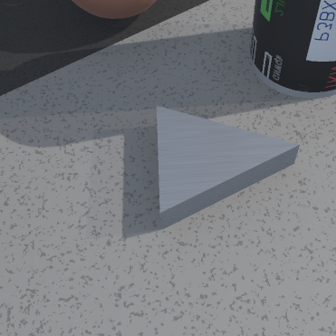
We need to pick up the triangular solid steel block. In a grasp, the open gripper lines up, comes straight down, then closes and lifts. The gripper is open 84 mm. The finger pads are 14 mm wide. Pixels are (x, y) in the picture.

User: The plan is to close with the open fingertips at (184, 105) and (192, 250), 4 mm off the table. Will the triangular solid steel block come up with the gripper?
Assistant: Yes
